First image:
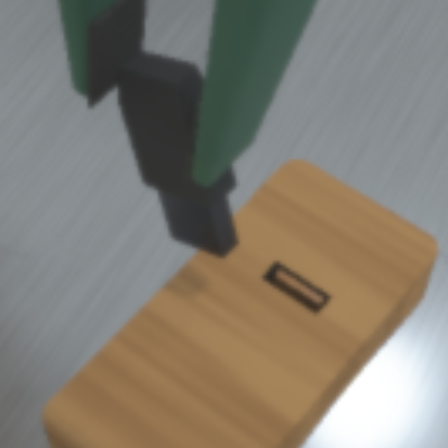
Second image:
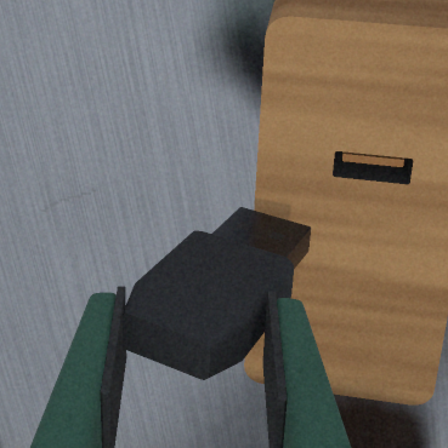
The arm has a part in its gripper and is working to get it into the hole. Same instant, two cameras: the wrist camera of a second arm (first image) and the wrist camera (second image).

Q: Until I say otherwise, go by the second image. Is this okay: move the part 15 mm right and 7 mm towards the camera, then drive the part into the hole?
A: Not yet. Swing the part's back end 19 deg right and 5 deg away from the camera, pivoting on its leading end. Then make that move, and push it straight in.

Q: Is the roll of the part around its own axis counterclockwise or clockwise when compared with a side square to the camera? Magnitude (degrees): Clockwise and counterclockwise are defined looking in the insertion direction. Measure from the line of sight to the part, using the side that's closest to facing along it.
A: Counterclockwise, 32 deg
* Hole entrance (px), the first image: (296, 287)
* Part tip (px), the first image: (204, 241)
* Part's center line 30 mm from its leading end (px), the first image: (163, 90)
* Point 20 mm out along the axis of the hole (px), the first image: (304, 217)
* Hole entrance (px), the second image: (372, 167)
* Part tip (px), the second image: (274, 228)
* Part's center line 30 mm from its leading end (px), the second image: (180, 328)
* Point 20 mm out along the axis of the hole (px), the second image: (376, 237)
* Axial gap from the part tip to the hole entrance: 9 mm
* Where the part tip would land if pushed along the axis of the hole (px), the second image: (278, 198)
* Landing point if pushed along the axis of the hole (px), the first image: (205, 272)
